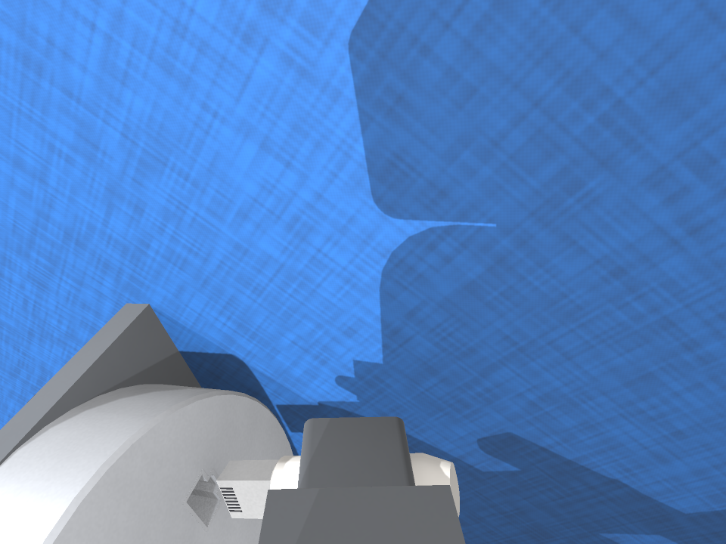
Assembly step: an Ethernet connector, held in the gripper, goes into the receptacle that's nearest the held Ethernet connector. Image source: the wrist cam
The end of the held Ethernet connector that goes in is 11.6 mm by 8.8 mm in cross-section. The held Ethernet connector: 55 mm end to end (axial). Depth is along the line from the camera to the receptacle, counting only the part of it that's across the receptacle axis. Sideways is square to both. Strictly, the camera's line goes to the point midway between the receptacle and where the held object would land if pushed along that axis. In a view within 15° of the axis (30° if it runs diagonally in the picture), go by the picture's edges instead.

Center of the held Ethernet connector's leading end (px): (230, 489)
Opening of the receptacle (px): (204, 501)
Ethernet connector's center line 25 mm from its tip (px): (322, 489)
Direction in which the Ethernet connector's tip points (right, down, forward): [-0.94, 0.14, 0.31]
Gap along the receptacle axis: 0.52 cm
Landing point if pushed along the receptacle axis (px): (212, 485)
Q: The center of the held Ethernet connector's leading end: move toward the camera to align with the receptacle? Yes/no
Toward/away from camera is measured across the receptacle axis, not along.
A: Yes
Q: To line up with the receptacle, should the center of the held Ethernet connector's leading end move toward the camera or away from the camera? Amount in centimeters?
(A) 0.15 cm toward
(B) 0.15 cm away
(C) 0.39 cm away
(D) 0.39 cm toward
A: A
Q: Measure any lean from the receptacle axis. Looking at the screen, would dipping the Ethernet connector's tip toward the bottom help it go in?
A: No
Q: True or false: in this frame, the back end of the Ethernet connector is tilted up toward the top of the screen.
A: True
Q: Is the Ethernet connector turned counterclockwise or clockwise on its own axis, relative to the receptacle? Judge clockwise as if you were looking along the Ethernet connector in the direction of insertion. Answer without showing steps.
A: Clockwise
